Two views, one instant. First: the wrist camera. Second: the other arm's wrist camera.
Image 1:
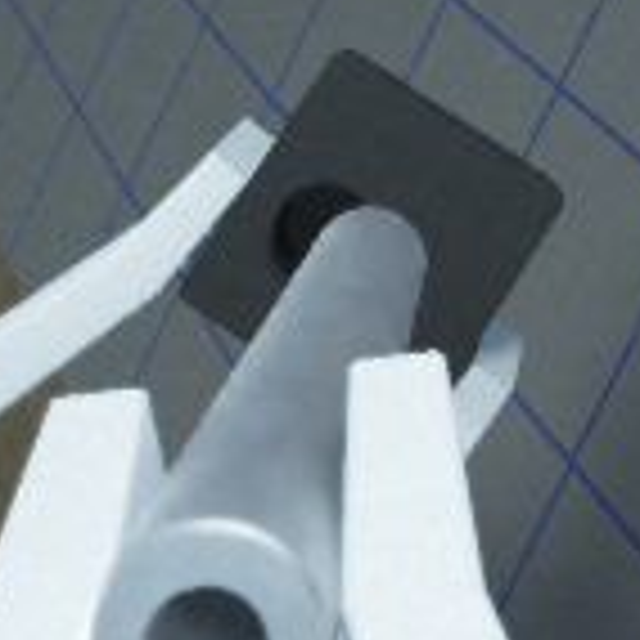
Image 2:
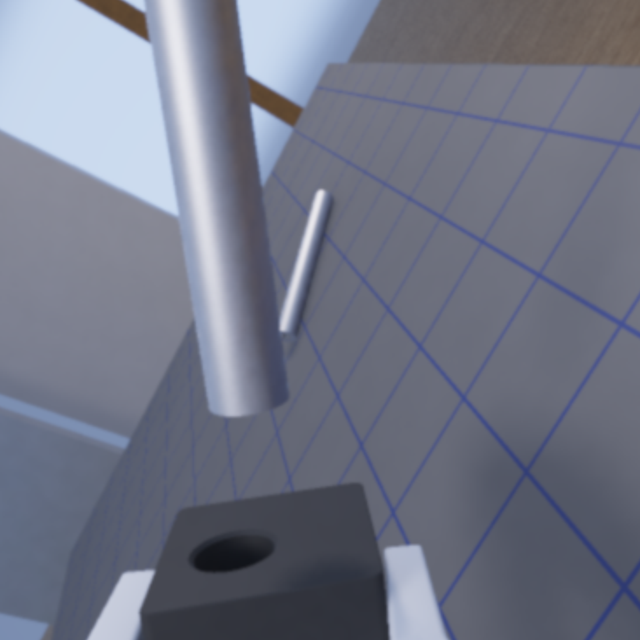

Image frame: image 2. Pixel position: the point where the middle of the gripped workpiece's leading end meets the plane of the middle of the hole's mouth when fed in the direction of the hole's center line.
[268, 535]
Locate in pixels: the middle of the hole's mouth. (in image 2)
[234, 549]
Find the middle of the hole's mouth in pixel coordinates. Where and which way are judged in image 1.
[325, 240]
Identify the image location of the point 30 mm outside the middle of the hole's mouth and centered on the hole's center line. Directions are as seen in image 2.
[209, 390]
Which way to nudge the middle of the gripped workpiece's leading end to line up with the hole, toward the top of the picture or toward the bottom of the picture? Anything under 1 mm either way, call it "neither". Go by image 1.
neither
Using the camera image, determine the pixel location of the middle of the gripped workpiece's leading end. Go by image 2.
[250, 401]
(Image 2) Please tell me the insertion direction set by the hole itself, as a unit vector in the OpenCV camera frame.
[0.10, 0.98, 0.18]
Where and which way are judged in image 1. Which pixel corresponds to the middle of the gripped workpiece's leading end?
[369, 264]
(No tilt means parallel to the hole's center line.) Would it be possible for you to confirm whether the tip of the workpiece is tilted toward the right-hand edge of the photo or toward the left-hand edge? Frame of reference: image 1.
It is tilted toward the right-hand edge.
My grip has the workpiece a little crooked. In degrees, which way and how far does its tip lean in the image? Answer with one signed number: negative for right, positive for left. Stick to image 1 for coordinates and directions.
-2°
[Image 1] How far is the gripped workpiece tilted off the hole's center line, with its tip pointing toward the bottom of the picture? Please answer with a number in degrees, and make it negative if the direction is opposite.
-3
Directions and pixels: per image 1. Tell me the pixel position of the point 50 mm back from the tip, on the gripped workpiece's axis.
[331, 353]
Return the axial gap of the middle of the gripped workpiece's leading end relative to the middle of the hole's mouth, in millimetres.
26.0 mm
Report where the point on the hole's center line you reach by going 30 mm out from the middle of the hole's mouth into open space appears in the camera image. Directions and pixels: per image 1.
[309, 266]
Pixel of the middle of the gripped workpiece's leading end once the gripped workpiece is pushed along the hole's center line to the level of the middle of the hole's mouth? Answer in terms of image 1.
[376, 241]
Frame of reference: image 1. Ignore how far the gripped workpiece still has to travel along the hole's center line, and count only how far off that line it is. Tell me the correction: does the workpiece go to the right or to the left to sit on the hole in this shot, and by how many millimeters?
To the left, 7.2 millimeters
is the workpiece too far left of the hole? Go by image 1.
no
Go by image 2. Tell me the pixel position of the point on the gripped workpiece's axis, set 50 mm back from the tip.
[207, 113]
